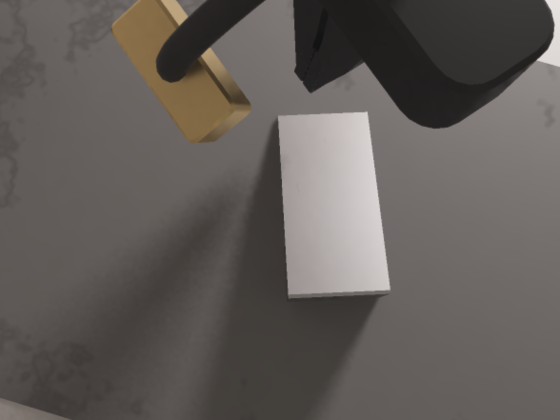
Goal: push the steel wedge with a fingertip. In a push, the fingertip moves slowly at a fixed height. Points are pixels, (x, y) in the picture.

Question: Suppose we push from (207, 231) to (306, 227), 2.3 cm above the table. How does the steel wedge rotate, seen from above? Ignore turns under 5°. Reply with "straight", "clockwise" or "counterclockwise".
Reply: straight
